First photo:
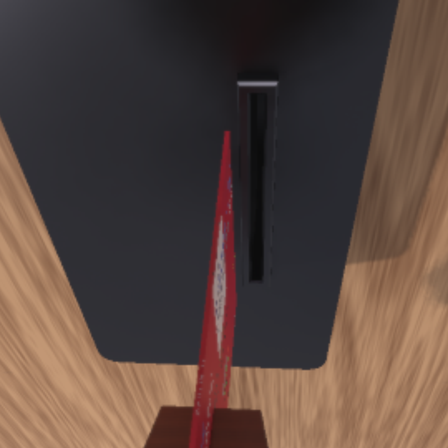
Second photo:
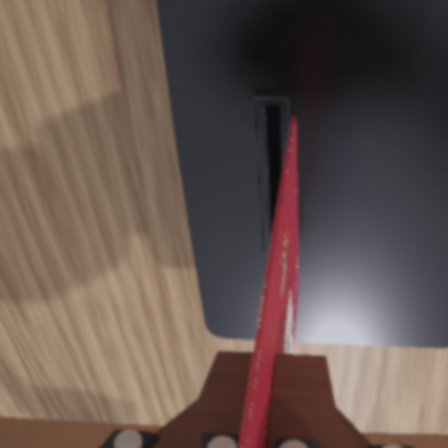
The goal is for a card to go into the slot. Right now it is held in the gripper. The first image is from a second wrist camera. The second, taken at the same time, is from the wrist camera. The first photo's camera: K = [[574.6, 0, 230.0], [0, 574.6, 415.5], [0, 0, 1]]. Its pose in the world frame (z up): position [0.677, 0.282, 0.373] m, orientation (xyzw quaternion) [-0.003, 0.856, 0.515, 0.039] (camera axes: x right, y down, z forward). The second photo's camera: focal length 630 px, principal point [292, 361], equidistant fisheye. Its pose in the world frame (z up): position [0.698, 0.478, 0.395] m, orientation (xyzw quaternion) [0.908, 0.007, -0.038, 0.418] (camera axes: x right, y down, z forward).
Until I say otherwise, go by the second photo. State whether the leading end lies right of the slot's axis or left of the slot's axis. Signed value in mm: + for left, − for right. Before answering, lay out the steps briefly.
Leading end at [295, 213], slot at [275, 204]
Gap along the axis ≈ 6.7 mm
Pushed straight in, it lands at [297, 198]
Its miss has a component of 20.9 px right
Scale that way ≈ 3.88 px/mm
Offset = 20.9 / 3.88 = 5.4 mm
Answer: -5.4
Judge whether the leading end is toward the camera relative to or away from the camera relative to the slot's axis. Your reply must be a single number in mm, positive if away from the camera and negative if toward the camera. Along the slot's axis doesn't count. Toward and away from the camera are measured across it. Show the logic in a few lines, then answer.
The second photo: leading end at [295, 213], slot at [275, 204]
The first photo: leading end at [231, 230], slot at [256, 205]
Let g be the gap along the axis, d the offset away from the second photo's camera, and s the offset to the right in the second photo
s ≈ 5.4 mm
In the second photo it looks 1.4 mm out along the axis: 0.58 g + 0.81 d - 0.02 s = 1.4
In the first photo it looks 6.2 mm out along the axis: 0.67 g - 0.74 d - 0.07 s = 6.2
Solving: g = 6.6 mm, d = -2.9 mm
Answer: -2.9
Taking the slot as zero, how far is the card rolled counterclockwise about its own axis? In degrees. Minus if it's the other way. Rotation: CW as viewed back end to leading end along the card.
0
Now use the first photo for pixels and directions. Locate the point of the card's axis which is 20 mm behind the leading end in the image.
[225, 294]
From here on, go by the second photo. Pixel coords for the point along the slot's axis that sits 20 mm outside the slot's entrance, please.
[267, 252]
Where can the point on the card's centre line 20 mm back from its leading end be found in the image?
[289, 265]
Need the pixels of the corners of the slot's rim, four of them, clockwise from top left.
[265, 107], [277, 107], [284, 283], [274, 283]
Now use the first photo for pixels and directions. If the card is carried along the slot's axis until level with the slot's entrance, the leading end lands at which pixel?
[233, 211]
